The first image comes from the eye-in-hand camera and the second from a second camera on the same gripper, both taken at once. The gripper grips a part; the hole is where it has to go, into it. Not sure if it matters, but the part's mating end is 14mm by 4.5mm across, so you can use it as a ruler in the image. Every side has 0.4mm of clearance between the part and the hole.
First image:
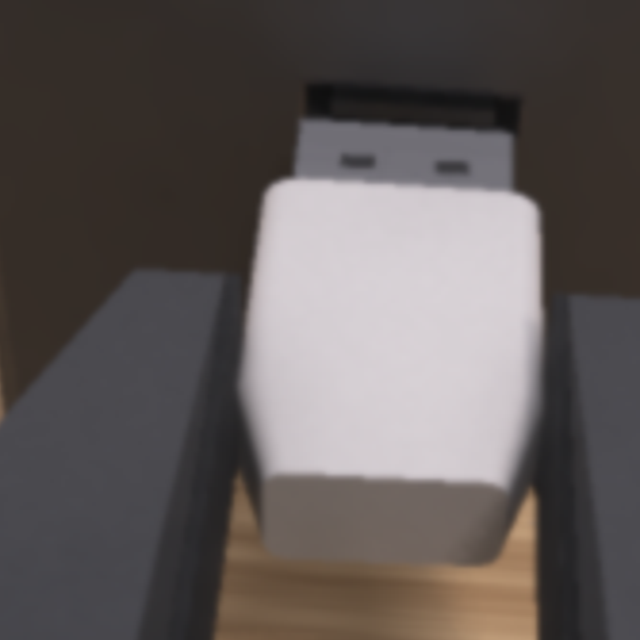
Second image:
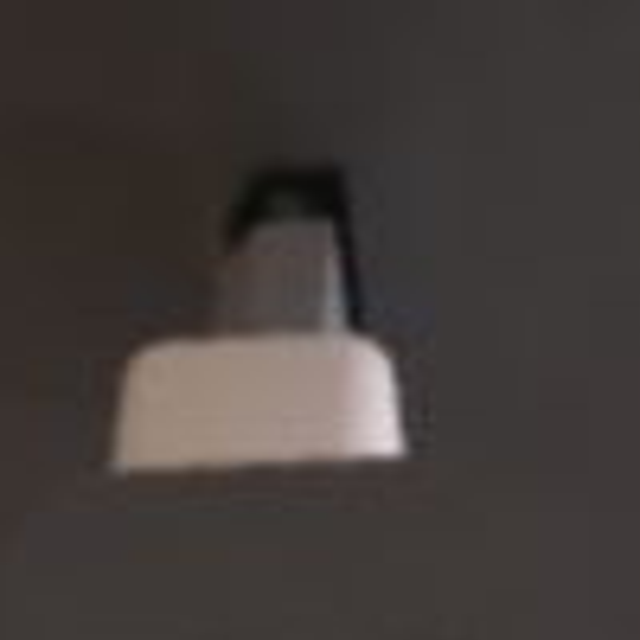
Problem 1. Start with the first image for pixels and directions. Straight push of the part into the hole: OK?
Yes. It's lined up and straight, so slide it straight in.
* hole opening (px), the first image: (412, 121)
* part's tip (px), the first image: (405, 150)
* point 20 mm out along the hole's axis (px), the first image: (401, 322)
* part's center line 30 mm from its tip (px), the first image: (386, 488)
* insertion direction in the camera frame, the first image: [-0.03, -0.68, 0.73]
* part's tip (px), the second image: (295, 363)
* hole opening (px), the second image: (300, 320)
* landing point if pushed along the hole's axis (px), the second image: (299, 313)
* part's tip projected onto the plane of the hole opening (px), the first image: (407, 120)
